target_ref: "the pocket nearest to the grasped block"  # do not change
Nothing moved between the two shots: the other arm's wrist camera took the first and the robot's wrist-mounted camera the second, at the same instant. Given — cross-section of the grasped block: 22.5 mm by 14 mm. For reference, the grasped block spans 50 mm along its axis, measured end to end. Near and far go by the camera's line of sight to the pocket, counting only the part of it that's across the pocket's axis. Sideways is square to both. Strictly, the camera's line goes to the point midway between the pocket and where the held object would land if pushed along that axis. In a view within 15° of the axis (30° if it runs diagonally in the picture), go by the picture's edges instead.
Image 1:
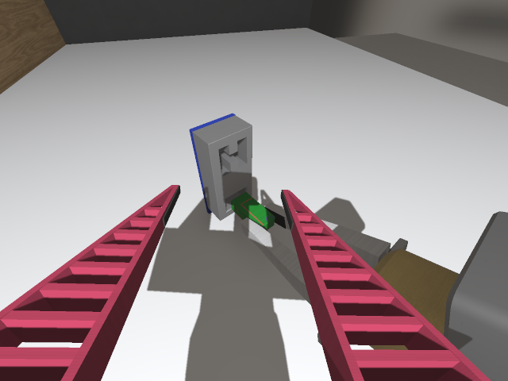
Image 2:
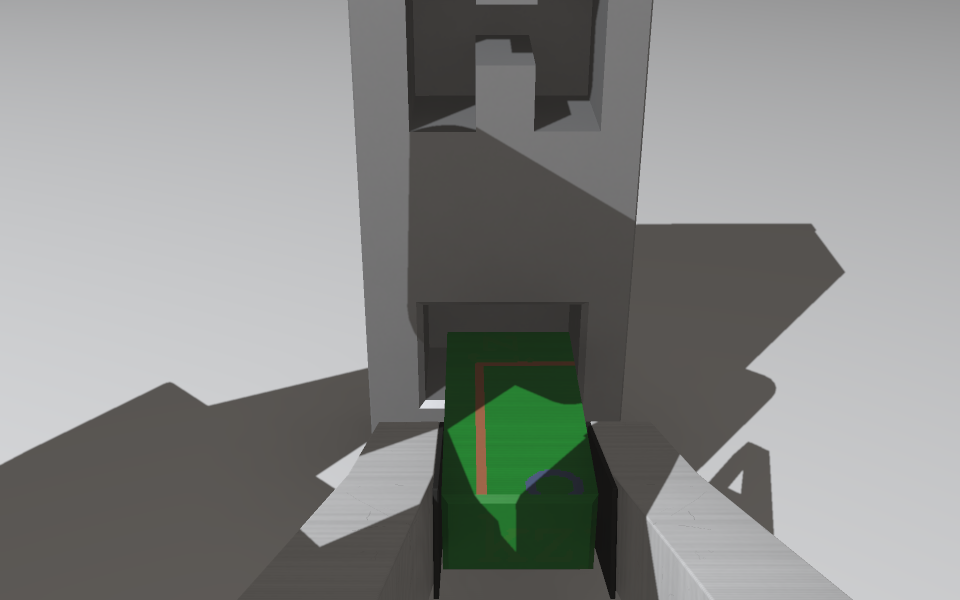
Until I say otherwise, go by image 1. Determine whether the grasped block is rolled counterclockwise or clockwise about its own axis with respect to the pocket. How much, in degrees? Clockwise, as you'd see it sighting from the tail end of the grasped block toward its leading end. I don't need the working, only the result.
0°
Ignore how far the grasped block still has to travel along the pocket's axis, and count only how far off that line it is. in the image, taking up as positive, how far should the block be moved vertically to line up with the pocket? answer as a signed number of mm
-1.0 mm
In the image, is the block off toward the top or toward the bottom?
Top
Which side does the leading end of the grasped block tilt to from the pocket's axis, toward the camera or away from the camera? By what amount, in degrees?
0°
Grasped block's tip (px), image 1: x=238, y=200
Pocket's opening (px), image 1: x=236, y=199
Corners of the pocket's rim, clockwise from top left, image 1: x=225, y=199, x=246, y=187, x=246, y=199, x=227, y=211
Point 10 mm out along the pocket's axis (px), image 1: x=241, y=204
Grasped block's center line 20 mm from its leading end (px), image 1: x=249, y=210
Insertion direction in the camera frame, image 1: [-0.63, -0.55, 0.55]
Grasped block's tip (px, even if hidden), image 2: x=507, y=362
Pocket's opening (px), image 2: x=501, y=356
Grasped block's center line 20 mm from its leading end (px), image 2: x=511, y=421
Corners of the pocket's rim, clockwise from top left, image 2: x=422, y=307, x=582, y=307, x=576, y=403, x=425, y=403
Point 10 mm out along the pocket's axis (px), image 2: x=503, y=384
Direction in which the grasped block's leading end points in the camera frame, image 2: [0.00, -0.46, 0.89]
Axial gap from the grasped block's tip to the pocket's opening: 2.2 mm
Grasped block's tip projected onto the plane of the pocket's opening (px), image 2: x=507, y=356
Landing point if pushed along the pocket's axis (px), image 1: x=237, y=199
